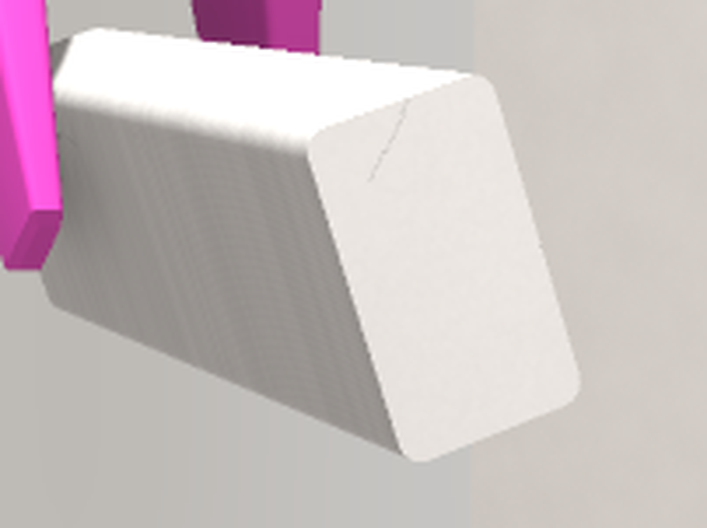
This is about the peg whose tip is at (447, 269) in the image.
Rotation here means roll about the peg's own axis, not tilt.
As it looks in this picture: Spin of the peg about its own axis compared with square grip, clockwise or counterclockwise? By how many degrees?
20.3 deg counterclockwise

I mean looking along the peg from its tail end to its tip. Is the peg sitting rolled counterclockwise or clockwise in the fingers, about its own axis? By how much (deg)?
20.3 deg clockwise

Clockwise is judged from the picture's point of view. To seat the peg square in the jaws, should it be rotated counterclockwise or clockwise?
Clockwise
